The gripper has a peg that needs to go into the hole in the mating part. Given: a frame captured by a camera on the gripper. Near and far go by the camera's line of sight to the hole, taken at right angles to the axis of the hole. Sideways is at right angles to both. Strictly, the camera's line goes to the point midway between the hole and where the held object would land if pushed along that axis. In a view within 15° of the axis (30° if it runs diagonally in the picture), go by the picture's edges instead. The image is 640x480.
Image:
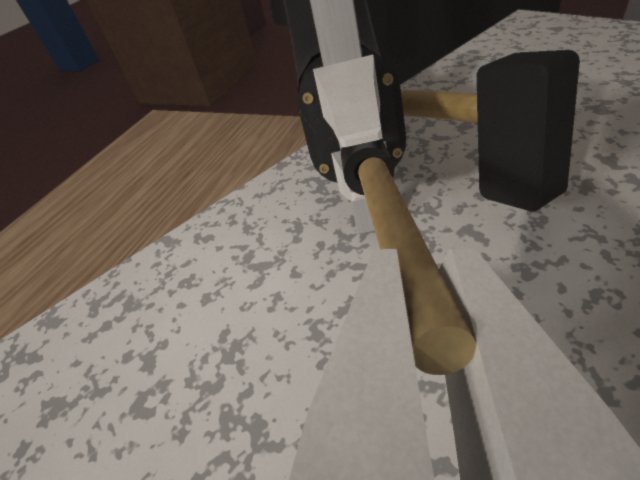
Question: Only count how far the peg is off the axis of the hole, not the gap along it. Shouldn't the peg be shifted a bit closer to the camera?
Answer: No
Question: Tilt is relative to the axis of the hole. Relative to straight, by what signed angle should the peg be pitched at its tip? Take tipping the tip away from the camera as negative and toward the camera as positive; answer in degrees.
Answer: +2°
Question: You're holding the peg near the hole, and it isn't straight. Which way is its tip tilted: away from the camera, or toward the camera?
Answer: away
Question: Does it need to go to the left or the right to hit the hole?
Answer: left
